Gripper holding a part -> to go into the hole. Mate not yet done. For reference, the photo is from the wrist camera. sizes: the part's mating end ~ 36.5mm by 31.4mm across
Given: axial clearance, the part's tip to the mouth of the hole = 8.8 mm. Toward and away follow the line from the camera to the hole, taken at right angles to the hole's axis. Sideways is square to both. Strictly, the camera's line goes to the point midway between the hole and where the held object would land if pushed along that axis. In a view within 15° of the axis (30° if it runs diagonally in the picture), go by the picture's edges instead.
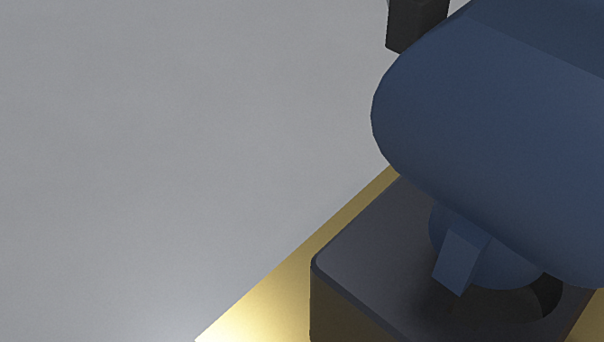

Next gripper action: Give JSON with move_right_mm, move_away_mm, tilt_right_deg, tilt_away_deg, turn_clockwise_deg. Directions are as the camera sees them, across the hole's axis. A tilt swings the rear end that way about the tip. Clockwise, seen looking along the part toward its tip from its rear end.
{"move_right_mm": 6.1, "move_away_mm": -0.5, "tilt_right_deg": -2, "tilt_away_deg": 0, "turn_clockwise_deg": 0}

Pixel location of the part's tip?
(486, 239)

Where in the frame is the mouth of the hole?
(501, 269)

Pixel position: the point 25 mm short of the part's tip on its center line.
(513, 178)

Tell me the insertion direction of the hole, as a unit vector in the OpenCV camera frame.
[0.02, 0.73, 0.68]

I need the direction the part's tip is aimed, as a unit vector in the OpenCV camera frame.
[-0.01, 0.71, 0.70]

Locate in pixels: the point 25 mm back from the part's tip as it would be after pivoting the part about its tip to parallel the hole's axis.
(509, 176)

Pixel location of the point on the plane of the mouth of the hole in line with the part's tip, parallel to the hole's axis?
(479, 258)
